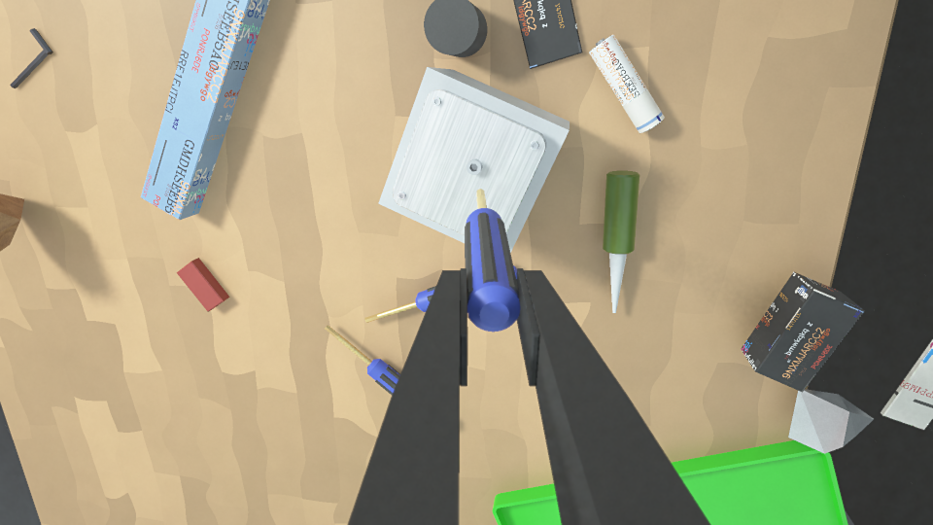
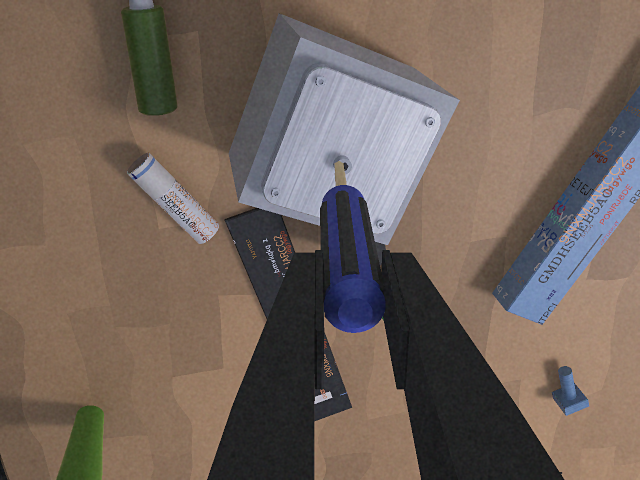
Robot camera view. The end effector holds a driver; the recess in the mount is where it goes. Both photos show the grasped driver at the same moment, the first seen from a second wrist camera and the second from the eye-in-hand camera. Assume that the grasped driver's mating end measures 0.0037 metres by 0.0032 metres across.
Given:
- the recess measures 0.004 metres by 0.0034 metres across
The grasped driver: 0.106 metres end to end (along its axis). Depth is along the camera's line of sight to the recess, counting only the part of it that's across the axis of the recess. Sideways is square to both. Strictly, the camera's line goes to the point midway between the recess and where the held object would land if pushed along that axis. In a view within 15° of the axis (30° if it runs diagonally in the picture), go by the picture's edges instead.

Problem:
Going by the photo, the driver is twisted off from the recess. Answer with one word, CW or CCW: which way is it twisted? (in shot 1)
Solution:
CCW

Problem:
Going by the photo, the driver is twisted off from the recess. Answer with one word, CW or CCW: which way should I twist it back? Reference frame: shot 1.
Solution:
CW

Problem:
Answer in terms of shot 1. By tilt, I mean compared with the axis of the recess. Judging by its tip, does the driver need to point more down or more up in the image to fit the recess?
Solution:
down

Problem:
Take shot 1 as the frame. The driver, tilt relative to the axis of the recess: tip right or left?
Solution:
left

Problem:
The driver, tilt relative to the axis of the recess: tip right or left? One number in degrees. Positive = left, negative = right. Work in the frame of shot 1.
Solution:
+11

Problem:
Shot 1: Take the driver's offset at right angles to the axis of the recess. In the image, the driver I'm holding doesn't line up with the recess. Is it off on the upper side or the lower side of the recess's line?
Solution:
lower

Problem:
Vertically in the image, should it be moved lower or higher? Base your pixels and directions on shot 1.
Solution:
Higher
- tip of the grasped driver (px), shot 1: [480, 192]
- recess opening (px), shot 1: [473, 167]
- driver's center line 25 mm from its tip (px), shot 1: [482, 210]
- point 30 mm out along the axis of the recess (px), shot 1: [460, 178]
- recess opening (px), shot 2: [343, 166]
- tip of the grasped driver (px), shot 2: [338, 165]
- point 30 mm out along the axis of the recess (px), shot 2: [363, 198]
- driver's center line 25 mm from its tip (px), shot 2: [341, 187]
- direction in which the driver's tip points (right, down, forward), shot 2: [0.00, -0.40, 0.92]
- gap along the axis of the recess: 17 mm
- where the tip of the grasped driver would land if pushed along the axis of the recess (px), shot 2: [329, 149]
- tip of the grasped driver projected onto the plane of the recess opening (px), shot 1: [486, 185]
